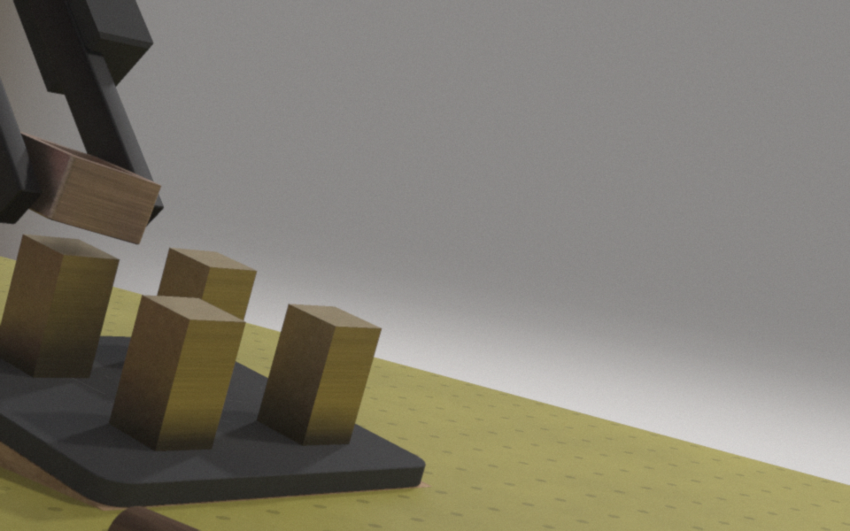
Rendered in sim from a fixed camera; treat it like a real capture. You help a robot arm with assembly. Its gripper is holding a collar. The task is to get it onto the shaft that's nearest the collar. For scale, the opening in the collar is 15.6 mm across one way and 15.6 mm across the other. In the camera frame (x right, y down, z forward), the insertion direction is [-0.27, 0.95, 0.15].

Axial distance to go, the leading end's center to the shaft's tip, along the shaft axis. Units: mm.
5.0 mm
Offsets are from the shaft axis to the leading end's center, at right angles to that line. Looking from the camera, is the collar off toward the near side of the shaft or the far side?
Far side
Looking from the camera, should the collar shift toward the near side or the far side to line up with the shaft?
Near side
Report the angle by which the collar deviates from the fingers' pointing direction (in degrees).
52°
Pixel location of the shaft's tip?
[71, 246]
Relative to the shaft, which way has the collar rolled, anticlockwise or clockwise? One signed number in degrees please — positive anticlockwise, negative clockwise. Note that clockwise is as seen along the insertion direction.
-2
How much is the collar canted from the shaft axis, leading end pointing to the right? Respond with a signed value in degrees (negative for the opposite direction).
-6
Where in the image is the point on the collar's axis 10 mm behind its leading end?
[80, 171]
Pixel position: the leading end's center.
[63, 216]
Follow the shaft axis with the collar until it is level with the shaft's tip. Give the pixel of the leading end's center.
[57, 239]
